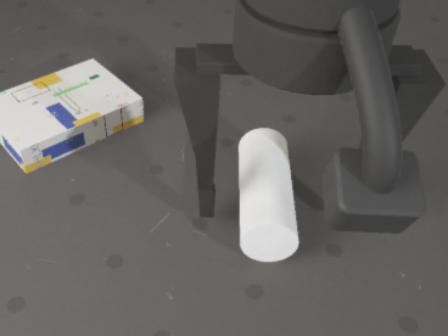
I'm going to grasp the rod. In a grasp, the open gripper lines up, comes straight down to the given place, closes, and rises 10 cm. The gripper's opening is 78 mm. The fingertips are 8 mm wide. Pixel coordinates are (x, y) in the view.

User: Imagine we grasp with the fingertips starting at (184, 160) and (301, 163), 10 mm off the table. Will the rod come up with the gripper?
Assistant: Yes
